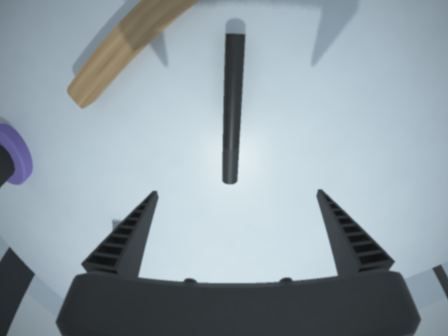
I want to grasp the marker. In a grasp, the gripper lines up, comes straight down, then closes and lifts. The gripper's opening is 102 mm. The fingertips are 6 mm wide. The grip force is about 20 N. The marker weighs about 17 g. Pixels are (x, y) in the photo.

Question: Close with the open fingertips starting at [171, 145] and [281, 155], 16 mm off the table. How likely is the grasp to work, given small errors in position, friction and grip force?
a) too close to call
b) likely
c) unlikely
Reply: c
